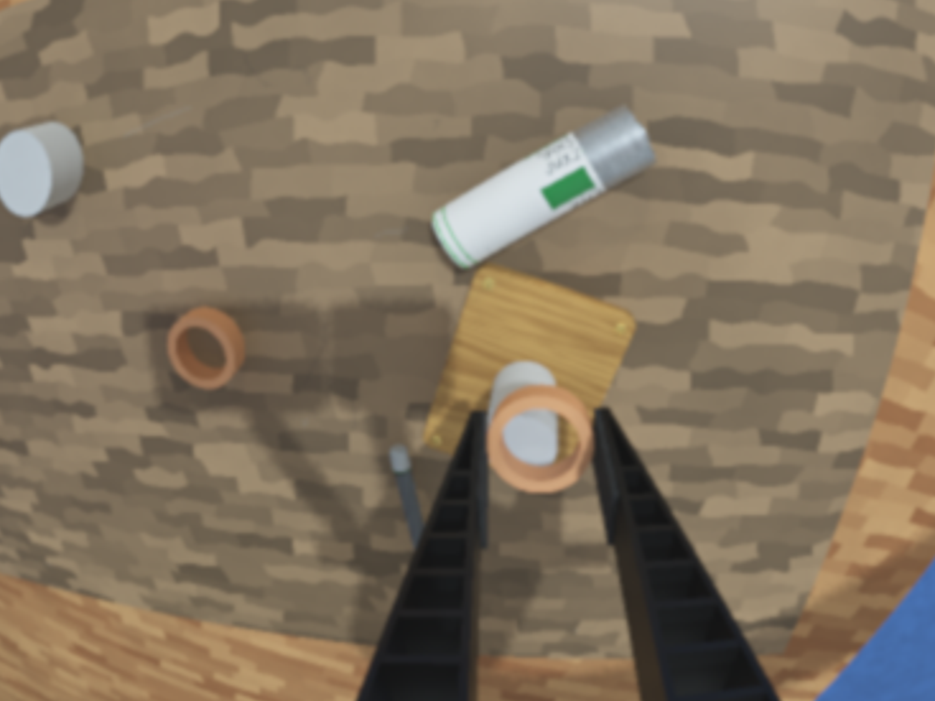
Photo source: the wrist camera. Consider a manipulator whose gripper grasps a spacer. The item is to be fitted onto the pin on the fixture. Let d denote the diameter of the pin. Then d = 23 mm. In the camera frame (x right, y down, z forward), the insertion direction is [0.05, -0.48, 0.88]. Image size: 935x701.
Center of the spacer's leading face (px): [541, 431]
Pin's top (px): [520, 447]
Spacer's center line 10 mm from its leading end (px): [540, 445]
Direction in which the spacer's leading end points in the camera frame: [0.08, -0.35, 0.94]
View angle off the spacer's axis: 24 degrees
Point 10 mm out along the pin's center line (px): [519, 465]
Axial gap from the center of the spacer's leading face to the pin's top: 2.4 mm
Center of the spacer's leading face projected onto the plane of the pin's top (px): [541, 427]
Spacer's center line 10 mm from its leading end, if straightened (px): [540, 450]
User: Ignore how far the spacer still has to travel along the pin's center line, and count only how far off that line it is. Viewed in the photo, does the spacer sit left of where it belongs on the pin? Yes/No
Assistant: No
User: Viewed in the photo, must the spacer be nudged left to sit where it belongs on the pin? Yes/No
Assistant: Yes
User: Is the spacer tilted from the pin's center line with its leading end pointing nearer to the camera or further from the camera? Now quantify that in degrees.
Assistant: 8 degrees further
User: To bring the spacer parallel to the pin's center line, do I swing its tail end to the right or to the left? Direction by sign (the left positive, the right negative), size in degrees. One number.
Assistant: -2
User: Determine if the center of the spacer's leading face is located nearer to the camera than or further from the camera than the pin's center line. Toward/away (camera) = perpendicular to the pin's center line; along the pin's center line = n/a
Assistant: Nearer
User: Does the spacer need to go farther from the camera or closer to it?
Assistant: Farther from the camera, by 7.7 mm.
